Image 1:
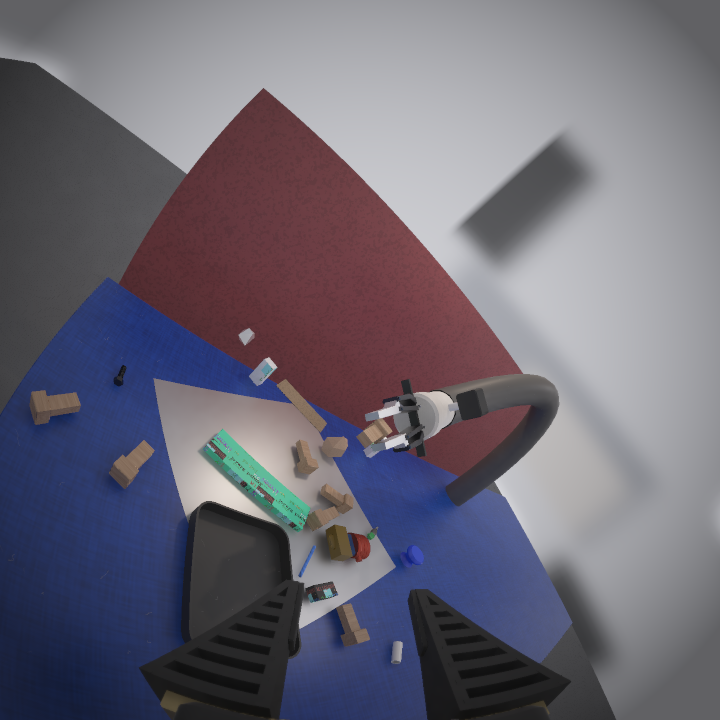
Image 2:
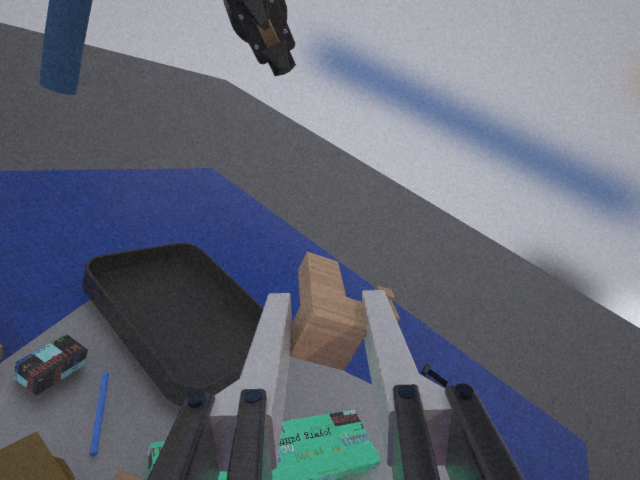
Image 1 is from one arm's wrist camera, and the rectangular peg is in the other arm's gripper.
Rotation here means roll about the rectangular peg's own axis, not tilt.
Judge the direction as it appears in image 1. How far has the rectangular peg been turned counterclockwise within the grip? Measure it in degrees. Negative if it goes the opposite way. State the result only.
26
